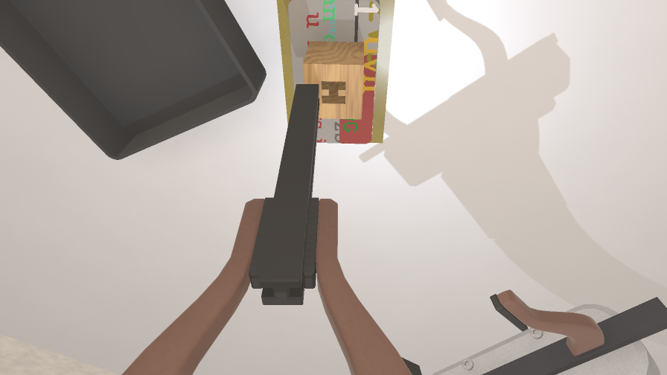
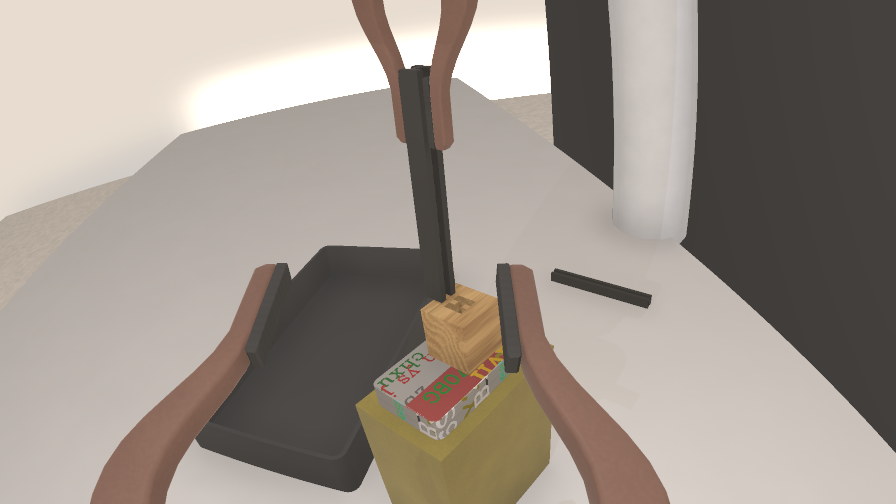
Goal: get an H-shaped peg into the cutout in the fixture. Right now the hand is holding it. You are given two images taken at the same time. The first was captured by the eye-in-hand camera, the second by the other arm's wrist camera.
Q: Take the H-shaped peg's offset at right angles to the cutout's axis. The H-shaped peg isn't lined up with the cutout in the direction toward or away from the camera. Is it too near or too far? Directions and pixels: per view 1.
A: Too far
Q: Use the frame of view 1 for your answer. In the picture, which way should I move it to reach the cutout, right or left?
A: right
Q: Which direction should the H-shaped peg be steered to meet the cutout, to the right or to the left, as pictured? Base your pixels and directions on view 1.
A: It should be steered to the right.
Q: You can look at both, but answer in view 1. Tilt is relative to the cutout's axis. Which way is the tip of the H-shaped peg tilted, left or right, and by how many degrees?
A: Left, 3 degrees
